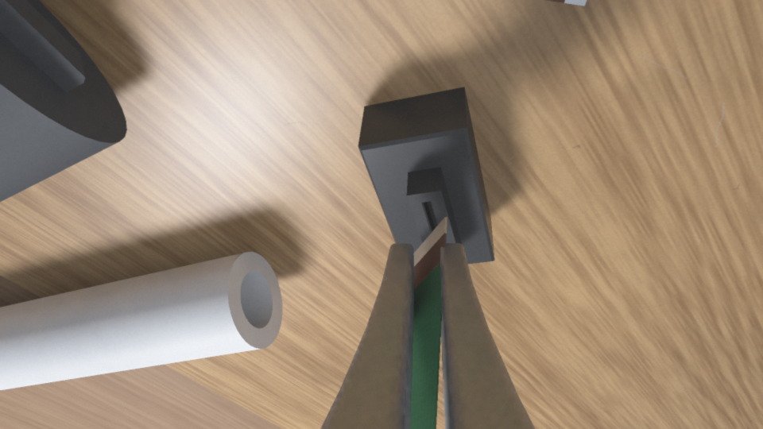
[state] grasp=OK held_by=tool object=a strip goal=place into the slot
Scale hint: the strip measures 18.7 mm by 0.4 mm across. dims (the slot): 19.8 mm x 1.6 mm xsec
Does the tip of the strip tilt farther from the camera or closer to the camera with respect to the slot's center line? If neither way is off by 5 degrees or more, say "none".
Closer
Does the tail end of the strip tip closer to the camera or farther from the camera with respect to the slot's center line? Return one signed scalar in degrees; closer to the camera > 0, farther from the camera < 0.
-7
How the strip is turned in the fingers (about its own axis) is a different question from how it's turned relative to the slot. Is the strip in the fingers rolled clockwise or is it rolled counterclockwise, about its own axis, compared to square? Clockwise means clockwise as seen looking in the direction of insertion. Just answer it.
Clockwise
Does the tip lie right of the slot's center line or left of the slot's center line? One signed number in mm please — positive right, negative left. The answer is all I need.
-2.1
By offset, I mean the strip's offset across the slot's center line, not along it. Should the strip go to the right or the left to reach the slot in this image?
The right
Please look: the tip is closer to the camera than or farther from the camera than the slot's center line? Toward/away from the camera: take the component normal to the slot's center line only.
Closer
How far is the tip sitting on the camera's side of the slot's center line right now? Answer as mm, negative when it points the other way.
1.9
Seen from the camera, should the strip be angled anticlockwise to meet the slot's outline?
Yes
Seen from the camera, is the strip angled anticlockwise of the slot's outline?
No
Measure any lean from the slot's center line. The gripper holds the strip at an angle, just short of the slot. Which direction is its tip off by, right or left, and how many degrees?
Right, 3 degrees
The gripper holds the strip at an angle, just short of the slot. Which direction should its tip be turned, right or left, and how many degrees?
Left, 3 degrees
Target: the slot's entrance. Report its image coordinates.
[436, 234]
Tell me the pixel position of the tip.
[426, 239]
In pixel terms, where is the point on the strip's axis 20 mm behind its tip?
[420, 325]
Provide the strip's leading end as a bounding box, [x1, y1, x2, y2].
[408, 217, 446, 259]
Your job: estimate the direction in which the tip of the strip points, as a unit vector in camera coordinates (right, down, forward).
[0.11, -0.79, 0.60]
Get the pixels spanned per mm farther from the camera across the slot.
3.0
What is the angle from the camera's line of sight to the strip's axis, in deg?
55
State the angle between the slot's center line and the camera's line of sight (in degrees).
48
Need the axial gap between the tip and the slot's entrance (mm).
3.5
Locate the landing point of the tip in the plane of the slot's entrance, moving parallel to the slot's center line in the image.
[426, 228]
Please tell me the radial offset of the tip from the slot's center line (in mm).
2.8
